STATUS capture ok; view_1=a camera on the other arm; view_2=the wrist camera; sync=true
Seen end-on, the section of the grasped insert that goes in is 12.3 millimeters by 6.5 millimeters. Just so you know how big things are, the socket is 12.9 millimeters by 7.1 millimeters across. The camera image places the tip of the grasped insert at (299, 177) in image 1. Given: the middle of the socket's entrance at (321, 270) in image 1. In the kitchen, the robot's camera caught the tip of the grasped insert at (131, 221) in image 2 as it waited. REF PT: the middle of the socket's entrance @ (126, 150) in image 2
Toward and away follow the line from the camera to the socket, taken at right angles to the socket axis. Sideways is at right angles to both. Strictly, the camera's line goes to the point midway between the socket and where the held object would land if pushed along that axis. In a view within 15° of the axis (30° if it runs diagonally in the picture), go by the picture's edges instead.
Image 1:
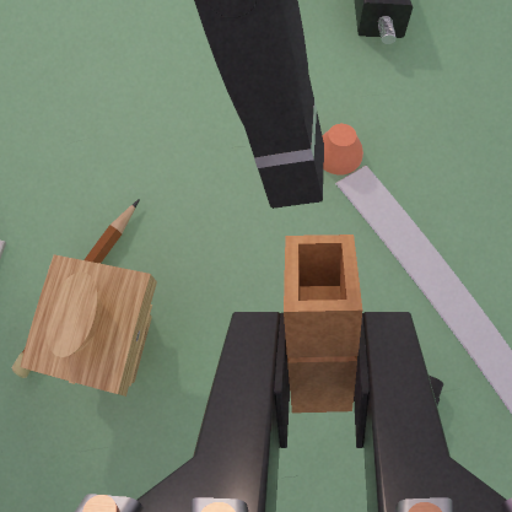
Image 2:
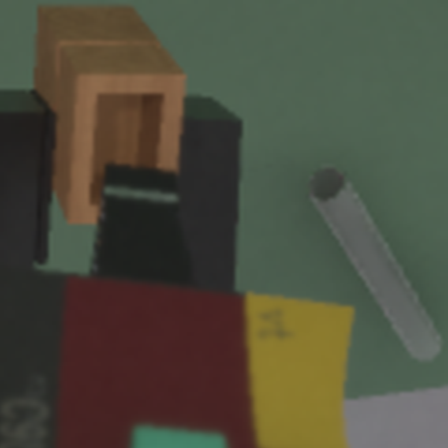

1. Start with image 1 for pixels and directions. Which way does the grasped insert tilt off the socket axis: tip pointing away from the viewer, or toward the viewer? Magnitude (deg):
3 degrees away
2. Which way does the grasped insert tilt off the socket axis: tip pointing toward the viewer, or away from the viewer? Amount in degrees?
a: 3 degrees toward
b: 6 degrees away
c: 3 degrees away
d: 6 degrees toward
c
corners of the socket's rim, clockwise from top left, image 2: (96, 93), (164, 93), (153, 205), (88, 205)
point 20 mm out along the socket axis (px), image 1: (321, 158)
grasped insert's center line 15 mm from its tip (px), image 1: (272, 75)
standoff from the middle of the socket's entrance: 17.8 mm
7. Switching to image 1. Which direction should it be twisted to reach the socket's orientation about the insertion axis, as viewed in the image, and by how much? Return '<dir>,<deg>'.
counterclockwise,3
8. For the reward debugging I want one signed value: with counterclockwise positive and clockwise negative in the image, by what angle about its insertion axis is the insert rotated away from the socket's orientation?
-3°
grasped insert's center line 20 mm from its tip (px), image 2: (134, 320)
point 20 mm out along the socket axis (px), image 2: (166, 221)
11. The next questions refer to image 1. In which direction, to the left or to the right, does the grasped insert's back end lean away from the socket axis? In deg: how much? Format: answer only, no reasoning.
10 degrees left
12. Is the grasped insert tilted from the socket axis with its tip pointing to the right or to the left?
right
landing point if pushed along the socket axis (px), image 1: (302, 274)
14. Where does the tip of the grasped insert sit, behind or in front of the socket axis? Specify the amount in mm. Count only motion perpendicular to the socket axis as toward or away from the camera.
0.9 mm in front
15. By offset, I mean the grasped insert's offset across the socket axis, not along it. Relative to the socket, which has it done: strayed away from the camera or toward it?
toward
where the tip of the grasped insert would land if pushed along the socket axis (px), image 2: (98, 158)
